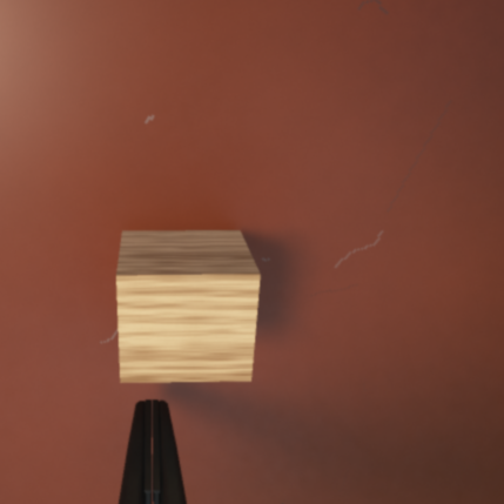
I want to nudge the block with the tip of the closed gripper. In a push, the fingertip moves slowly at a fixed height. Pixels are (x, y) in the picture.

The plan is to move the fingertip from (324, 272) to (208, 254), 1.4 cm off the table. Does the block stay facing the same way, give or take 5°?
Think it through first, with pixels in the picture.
In the picture, it goes mostly left.
The center of mass is at (183, 302).
The push's line passes above the center of mass.
Pushing left, above the center of mass, turns it counterclockwise.
Answer: No.
